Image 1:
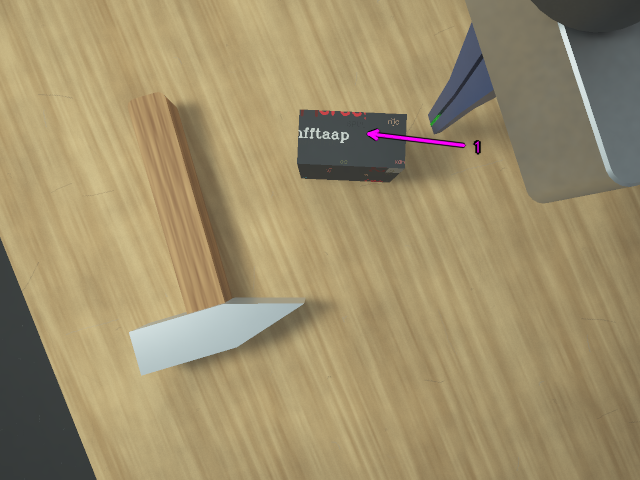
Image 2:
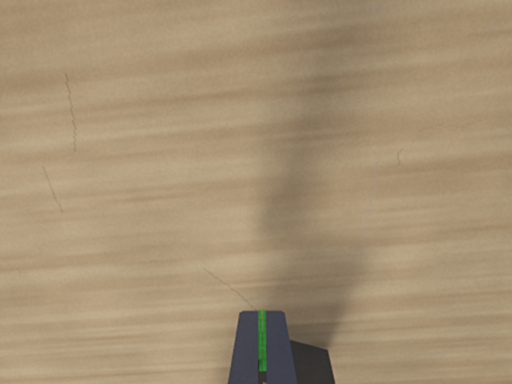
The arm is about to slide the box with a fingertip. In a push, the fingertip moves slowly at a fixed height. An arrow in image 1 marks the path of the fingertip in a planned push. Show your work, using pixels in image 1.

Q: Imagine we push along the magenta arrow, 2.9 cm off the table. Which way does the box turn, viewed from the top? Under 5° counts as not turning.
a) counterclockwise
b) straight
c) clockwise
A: Center of mass: (348, 149)
Path: (463, 145) to (369, 133)
Looking along the push, its line passes 1.2 cm right of the center of mass.
Pushing on the right turns it counterclockwise.
Answer: a
